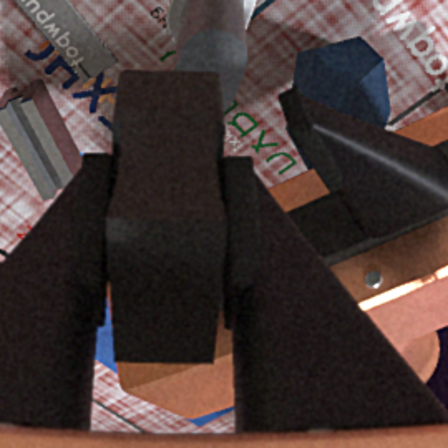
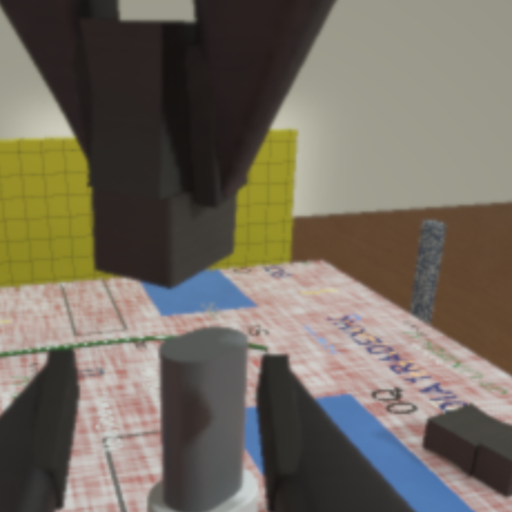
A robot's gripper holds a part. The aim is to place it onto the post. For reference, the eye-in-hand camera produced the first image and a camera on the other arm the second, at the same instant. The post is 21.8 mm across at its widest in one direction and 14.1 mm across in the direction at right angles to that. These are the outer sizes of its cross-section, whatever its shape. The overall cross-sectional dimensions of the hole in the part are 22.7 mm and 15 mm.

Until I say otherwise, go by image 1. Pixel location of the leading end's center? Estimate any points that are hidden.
(168, 130)
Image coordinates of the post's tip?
(208, 75)
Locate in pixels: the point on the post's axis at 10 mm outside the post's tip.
(207, 98)
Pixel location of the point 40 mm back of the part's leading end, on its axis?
(165, 277)
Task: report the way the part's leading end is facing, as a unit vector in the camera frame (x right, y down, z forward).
[0.00, -0.58, 0.81]
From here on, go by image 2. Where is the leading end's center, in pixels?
(166, 261)
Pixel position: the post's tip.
(204, 343)
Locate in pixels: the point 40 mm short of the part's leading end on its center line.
(169, 49)
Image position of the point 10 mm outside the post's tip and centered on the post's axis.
(204, 299)
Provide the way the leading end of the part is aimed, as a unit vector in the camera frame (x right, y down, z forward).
[-0.02, 0.89, 0.46]
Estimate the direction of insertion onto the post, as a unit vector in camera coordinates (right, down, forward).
[0.01, 0.91, 0.41]
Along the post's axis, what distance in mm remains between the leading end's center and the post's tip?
18.1 mm
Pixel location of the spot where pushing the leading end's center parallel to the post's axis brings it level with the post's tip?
(168, 341)
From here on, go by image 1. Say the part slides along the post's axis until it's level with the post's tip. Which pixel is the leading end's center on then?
(174, 86)
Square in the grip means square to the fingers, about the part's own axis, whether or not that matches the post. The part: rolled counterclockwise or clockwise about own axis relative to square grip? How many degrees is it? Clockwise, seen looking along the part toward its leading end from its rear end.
0 degrees
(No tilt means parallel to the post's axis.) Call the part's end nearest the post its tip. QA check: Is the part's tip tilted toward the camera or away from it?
The tip is tilted 2° toward the camera.
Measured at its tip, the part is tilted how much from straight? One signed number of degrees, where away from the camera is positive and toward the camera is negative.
-2°
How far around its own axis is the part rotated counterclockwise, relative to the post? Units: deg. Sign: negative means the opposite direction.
15
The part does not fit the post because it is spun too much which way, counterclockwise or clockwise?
counterclockwise
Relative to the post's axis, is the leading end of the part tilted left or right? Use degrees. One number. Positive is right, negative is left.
-3
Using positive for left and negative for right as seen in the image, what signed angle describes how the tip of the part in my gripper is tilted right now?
3°
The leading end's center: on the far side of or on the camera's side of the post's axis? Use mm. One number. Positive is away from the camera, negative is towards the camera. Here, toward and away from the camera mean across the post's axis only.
3.3
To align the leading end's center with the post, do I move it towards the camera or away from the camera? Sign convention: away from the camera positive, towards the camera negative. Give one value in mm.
-3.3
